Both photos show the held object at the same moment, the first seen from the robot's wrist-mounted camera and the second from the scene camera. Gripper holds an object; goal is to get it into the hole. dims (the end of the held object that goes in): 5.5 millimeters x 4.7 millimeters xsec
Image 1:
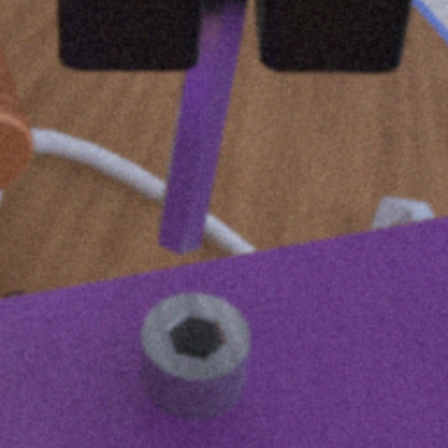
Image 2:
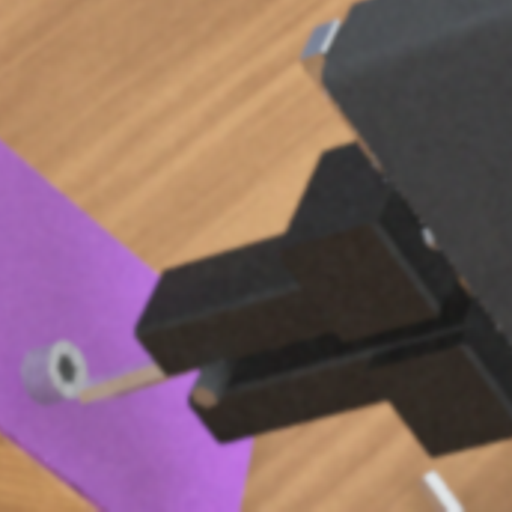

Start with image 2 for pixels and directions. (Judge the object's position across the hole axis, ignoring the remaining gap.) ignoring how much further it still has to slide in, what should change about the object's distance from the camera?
make it farther
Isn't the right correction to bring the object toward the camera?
No
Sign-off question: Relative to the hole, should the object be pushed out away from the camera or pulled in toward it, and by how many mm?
Out away from the camera, 5.3 mm
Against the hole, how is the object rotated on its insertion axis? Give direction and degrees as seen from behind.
Clockwise 14°
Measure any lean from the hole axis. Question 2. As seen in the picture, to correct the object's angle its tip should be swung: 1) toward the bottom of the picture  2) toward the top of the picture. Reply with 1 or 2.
2
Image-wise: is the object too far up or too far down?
Too far down
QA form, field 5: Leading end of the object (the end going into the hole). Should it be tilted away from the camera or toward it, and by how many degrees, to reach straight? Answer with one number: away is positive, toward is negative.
-6°
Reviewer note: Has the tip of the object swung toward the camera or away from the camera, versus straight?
The tip has swung 6° away from the camera.
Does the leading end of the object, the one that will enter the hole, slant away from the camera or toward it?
away
